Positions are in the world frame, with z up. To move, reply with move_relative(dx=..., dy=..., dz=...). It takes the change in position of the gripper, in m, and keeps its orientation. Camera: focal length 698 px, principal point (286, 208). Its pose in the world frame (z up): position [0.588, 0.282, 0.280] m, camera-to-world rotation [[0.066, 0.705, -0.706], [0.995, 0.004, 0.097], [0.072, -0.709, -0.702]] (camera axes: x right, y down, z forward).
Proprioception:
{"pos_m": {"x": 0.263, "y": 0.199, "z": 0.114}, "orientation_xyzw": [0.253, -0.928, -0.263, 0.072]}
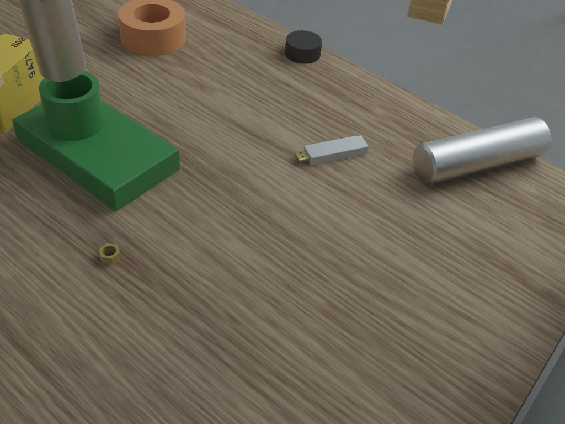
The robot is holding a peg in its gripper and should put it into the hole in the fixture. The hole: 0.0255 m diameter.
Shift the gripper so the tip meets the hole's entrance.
move_relative(dx=-0.003, dy=0.001, dz=-0.014)
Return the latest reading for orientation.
[0.253, -0.928, -0.263, 0.072]
